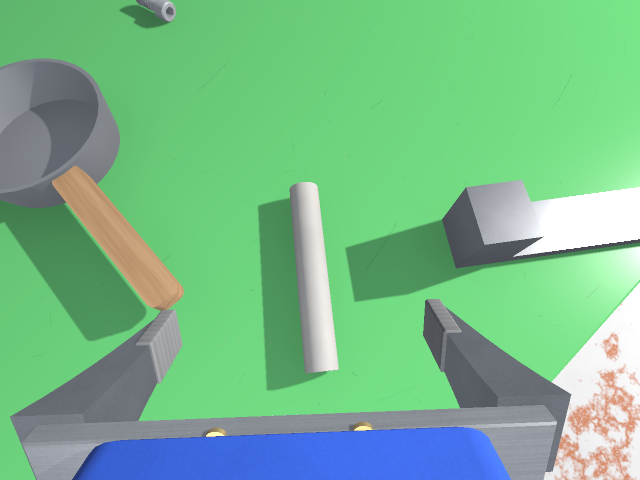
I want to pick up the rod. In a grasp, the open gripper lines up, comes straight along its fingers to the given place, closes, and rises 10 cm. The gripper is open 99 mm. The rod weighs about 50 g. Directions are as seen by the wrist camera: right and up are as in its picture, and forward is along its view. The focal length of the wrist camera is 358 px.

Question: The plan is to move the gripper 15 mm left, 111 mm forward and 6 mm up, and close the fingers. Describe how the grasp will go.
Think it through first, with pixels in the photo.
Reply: Open fingertips: (219, 281) and (357, 275)
Their height above the table: 16 mm
Way in: clear.
The fingers overlap it by 14 mm from their tips.
Width at the pads: 22 mm
Once gripped, the pads press on it about 5° from head-on.
Weight: about 50 g
Center of mass: (312, 271)
The pads can hold that.
Answer: It's held firmly, and lifts cleanly.

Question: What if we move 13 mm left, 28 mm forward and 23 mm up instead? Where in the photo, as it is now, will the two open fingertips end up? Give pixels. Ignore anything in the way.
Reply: (174, 266) and (379, 257)

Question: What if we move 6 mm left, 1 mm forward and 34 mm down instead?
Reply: (165, 409) and (407, 400)

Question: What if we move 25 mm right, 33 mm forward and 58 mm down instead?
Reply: (255, 427) and (454, 419)

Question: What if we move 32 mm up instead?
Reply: (180, 248) and (424, 238)

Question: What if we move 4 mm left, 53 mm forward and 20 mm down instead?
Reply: (210, 340) and (389, 333)

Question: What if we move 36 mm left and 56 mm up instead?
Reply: (92, 190) and (336, 180)

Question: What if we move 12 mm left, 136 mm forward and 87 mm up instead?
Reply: (232, 174) and (358, 169)

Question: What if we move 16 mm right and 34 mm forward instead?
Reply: (237, 310) and (435, 302)
